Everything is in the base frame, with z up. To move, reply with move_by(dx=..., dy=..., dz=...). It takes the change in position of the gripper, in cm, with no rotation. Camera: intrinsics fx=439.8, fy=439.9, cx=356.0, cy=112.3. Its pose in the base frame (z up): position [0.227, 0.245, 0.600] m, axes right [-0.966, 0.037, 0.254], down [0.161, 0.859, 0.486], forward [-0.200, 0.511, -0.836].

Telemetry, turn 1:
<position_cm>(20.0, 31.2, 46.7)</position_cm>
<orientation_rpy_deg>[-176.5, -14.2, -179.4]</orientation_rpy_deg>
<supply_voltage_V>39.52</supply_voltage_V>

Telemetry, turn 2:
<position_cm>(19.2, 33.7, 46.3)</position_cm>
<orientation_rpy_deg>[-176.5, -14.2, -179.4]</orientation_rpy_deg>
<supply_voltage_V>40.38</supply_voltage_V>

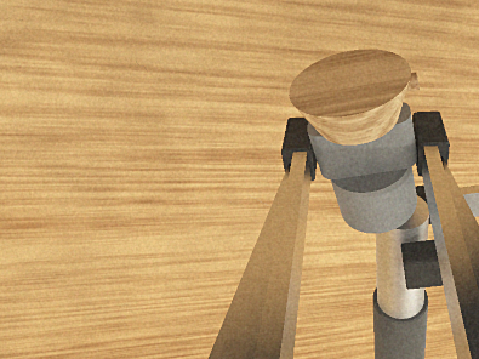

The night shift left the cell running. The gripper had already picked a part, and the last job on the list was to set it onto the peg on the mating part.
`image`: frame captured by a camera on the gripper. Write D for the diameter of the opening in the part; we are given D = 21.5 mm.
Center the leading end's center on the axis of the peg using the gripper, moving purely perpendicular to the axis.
move_by(dx=-0.8, dy=0.0, dz=0.4)
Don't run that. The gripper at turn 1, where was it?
(20.0, 31.2, 46.7)
